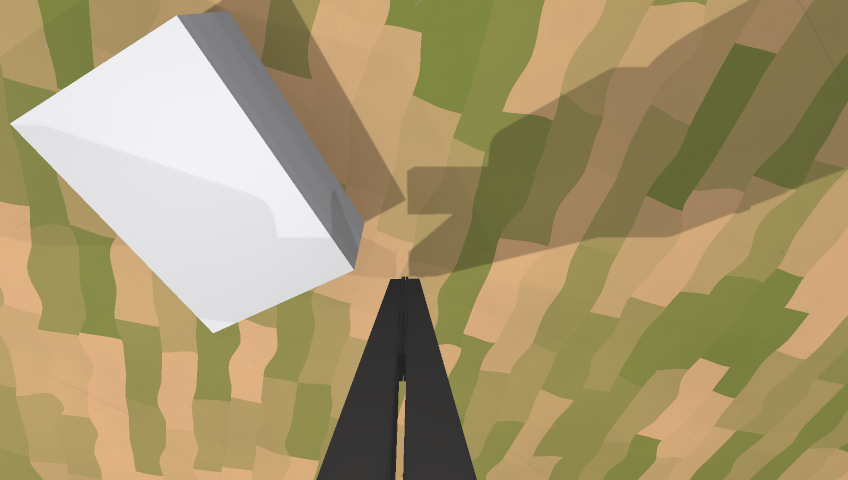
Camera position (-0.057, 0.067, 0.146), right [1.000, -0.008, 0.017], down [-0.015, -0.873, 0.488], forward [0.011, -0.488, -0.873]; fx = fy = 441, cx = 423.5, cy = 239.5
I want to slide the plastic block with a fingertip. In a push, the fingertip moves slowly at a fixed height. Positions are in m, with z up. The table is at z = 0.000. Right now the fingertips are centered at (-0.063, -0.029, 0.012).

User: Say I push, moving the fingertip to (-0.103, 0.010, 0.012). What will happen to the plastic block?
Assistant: It slides, and turns counterclockwise by about 10° (seen from above).

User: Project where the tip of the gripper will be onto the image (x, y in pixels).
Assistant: (278, 193)

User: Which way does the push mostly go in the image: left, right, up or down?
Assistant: left

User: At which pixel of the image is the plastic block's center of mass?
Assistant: (220, 182)

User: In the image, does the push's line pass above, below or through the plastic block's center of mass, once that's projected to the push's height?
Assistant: Above it
